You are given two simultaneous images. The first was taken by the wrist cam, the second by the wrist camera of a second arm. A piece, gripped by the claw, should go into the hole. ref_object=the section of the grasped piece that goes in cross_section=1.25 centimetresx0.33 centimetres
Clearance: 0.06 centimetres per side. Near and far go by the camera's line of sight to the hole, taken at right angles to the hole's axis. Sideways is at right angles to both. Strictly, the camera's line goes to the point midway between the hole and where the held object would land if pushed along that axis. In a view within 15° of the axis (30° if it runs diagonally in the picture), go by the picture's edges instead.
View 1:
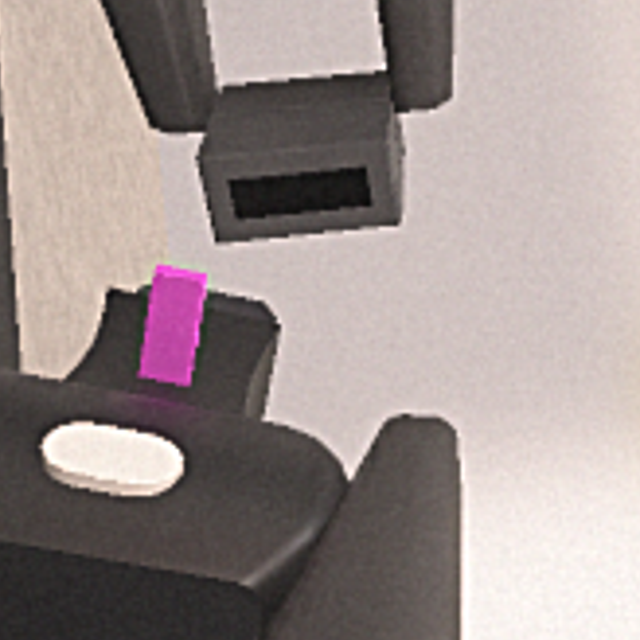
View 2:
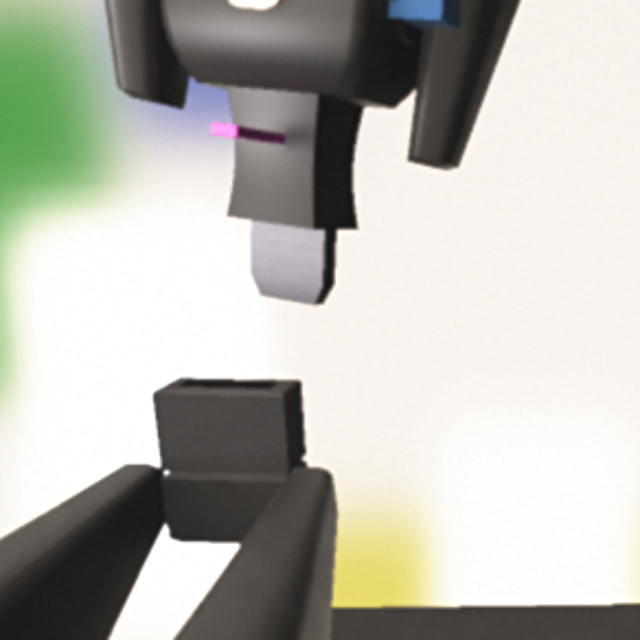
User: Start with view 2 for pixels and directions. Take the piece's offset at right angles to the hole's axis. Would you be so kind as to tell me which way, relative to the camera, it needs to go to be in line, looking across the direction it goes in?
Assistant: Toward the camera
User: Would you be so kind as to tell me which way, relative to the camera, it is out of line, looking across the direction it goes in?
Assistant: Away from the camera
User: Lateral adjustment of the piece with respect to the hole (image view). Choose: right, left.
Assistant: Left
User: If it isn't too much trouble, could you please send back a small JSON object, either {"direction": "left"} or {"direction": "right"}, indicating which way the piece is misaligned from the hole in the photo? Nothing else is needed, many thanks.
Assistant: {"direction": "right"}
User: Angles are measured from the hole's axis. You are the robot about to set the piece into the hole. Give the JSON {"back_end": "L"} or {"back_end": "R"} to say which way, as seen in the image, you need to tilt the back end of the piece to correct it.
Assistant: {"back_end": "L"}
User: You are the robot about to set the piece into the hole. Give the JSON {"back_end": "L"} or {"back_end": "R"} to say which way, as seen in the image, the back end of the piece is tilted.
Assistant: {"back_end": "R"}
